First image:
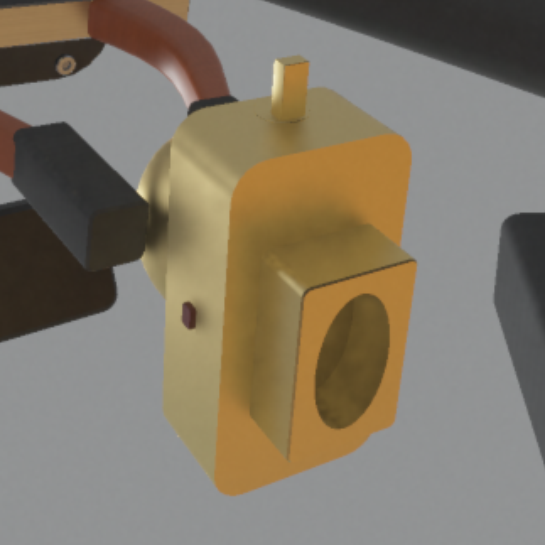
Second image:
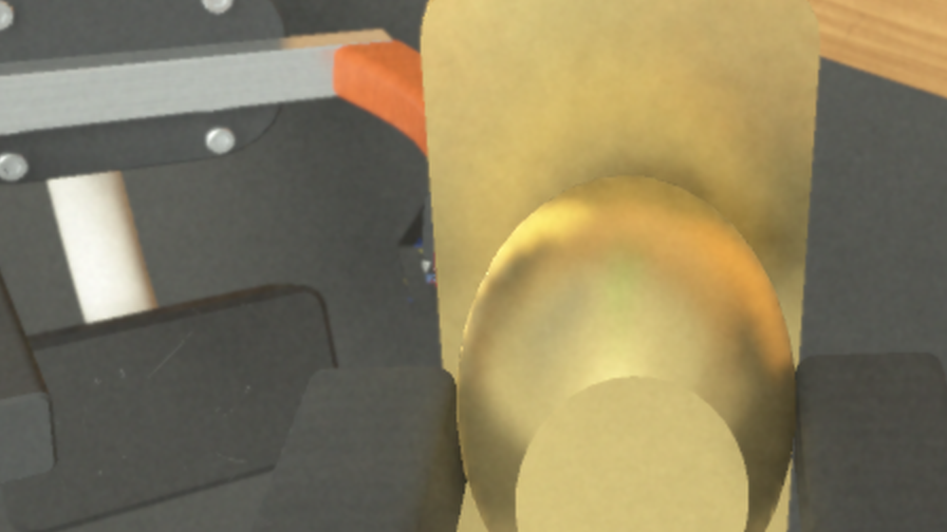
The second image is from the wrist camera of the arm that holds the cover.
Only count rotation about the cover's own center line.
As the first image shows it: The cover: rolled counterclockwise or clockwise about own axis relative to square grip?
counterclockwise

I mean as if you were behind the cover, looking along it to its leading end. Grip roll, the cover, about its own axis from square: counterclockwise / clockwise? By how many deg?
3° clockwise

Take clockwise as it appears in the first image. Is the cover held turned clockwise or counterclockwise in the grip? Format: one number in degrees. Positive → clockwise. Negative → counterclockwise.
-3

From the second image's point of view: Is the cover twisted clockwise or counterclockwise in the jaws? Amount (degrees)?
3° clockwise
